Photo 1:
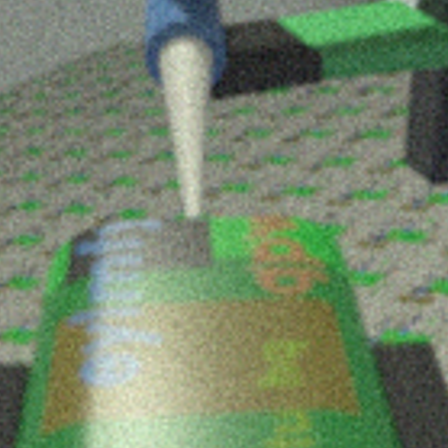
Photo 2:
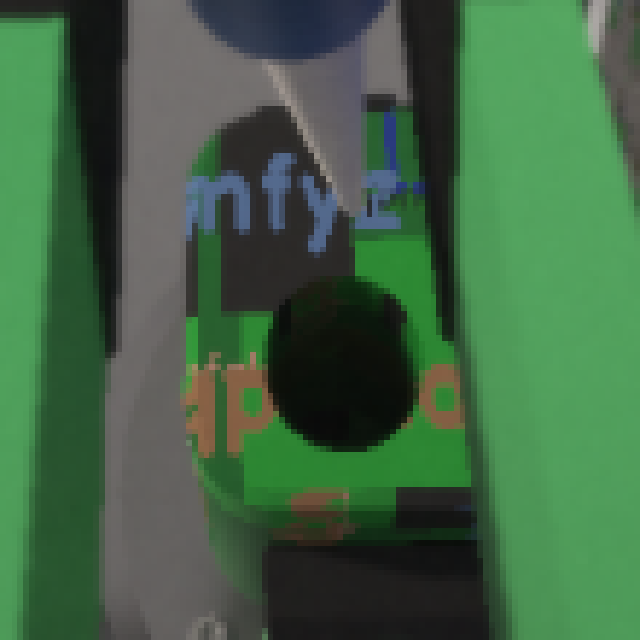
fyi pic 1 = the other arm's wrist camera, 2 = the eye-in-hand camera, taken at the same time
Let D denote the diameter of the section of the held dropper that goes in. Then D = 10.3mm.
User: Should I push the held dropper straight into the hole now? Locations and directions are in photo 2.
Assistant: Not yet. Swing the held dropper's tail end 5 deg to the right, pivoting on its tip. Shift the held dropper 6 mm toward the bottom of the picture. Then guide it straight in.
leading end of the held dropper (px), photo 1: (193, 221)
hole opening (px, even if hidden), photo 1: (248, 319)
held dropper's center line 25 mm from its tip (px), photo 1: (189, 136)
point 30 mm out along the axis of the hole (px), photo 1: (234, 204)
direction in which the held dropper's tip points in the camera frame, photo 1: [0.03, 0.55, -0.83]
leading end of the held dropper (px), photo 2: (352, 204)
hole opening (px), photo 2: (343, 361)
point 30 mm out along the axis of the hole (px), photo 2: (347, 269)
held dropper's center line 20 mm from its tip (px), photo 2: (332, 125)
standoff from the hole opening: 27 mm
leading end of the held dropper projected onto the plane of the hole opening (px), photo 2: (348, 292)
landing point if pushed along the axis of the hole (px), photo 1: (199, 327)
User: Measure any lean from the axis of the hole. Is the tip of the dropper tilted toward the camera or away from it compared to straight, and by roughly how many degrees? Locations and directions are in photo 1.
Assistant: Away from the camera, 5°
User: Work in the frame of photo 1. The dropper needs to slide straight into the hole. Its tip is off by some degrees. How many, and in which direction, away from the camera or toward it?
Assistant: 5 degrees, away from the camera.
